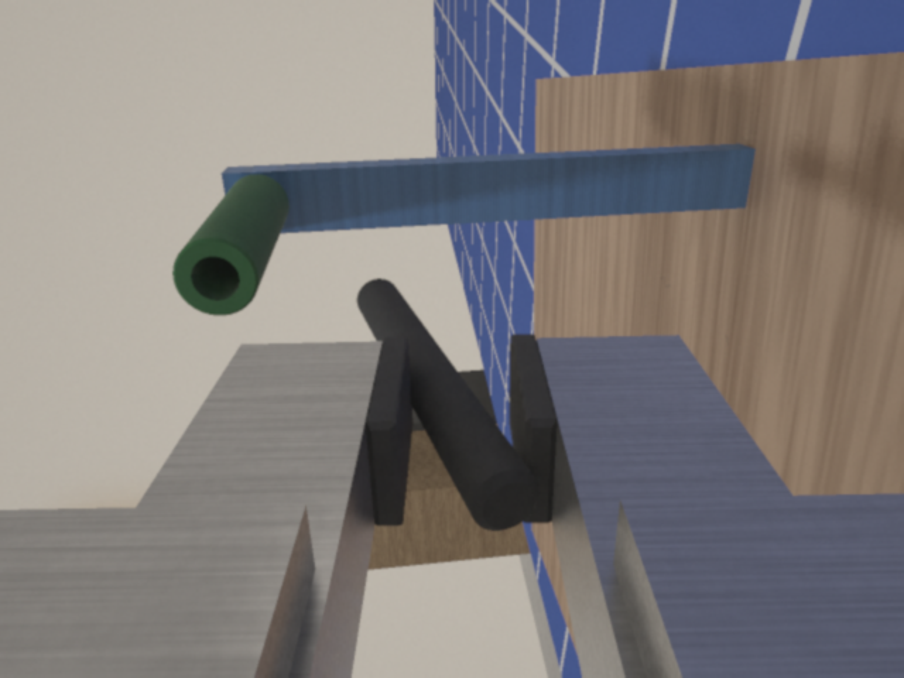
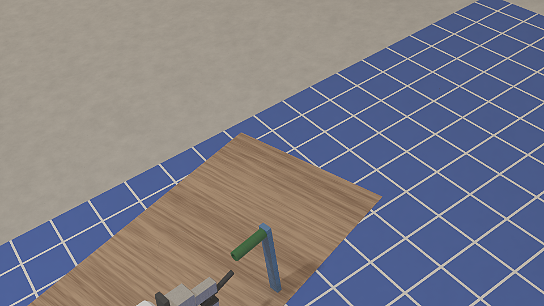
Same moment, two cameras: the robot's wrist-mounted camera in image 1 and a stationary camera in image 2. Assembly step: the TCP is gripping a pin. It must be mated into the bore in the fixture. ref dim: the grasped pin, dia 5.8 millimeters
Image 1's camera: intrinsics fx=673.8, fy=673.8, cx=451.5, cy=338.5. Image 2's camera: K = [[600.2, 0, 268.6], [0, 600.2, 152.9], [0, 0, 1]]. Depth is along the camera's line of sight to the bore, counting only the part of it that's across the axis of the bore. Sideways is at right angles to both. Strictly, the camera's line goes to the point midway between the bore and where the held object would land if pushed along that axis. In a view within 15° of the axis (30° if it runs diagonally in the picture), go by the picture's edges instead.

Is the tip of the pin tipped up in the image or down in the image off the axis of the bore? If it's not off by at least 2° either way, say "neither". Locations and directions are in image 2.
up
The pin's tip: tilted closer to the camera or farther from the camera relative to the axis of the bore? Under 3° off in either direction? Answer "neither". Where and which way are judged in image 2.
closer
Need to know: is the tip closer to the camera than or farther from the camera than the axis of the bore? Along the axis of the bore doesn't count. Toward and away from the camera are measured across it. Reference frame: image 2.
farther
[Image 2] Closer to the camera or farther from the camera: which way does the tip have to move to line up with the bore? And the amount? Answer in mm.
closer, 19.2 mm
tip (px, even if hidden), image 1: (376, 297)
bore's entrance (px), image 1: (215, 278)
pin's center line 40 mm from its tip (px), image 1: (480, 460)
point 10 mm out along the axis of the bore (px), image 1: (199, 306)
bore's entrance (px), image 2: (234, 256)
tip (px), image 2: (232, 271)
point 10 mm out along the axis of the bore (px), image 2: (226, 262)
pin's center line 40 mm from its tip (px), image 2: (205, 300)
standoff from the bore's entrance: 4.2 mm
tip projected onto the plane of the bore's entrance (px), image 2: (235, 269)
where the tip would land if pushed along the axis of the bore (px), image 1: (376, 285)
